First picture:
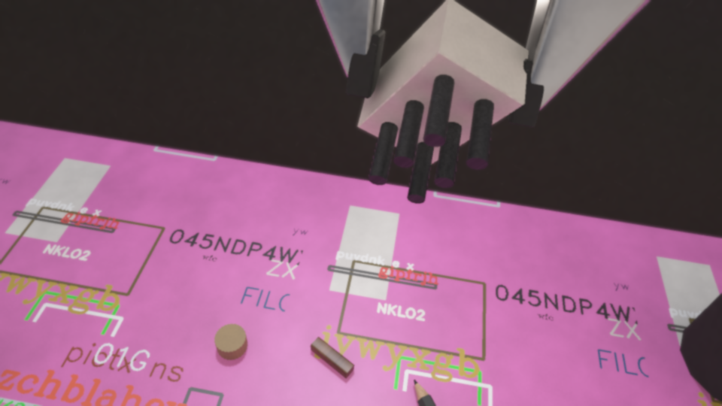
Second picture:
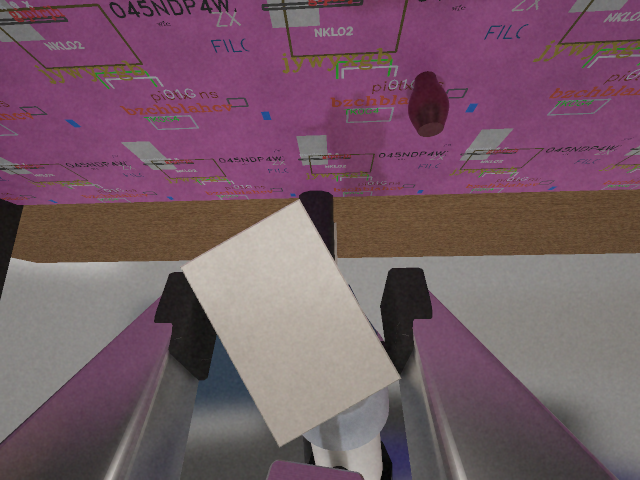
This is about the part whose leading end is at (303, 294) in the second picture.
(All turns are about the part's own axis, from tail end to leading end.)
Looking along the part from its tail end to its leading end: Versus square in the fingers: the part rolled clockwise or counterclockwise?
Counterclockwise

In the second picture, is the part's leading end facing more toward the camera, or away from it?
Away

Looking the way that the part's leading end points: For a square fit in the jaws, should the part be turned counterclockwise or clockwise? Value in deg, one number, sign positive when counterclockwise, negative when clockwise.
-28.4

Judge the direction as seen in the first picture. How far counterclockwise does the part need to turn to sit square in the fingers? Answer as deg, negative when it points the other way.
28.4

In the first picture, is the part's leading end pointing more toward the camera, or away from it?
Toward

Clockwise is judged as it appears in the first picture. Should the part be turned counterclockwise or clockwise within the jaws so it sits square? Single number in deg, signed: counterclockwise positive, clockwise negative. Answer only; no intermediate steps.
28.4
